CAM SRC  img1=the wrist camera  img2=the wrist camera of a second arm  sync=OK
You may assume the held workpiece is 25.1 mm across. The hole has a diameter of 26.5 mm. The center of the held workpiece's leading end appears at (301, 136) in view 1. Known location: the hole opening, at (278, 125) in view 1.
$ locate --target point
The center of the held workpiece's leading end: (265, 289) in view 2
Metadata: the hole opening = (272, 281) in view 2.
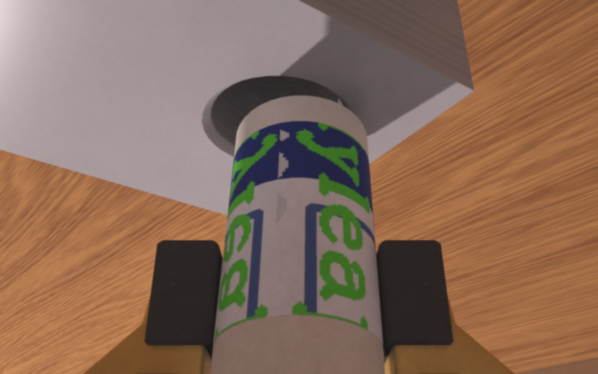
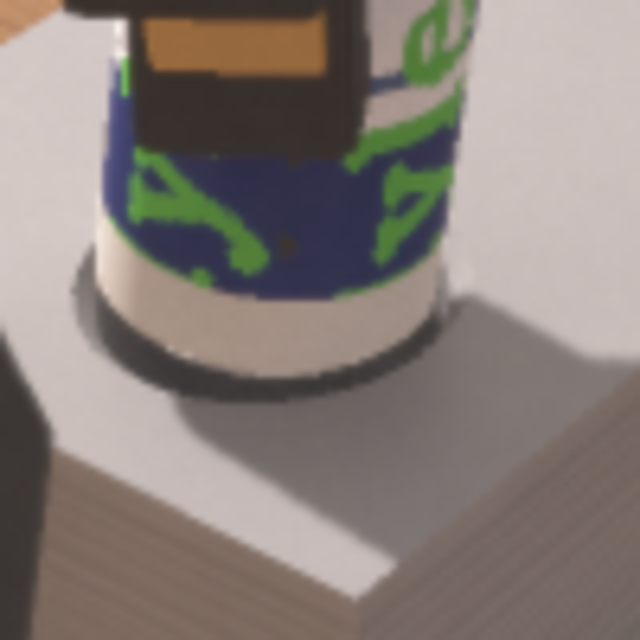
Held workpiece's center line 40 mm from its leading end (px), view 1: (298, 328)
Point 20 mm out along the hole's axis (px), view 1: (276, 216)
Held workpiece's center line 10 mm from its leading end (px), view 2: (278, 178)
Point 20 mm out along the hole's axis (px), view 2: (258, 59)
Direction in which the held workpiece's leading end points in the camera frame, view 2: [-0.18, 0.86, 0.48]
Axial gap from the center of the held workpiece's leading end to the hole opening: 2.7 mm
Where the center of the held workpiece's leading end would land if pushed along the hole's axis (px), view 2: (267, 318)
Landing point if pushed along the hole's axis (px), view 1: (301, 125)
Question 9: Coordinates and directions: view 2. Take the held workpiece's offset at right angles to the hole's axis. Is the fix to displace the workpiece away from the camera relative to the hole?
Yes
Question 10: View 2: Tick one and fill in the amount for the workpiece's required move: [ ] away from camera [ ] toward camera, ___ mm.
Away from camera, 4.6 mm
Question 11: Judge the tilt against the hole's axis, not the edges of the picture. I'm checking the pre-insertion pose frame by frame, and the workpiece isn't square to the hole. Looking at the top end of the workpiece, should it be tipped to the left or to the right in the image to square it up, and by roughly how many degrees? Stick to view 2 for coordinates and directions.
To the left, about 9°
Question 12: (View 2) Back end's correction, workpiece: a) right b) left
b
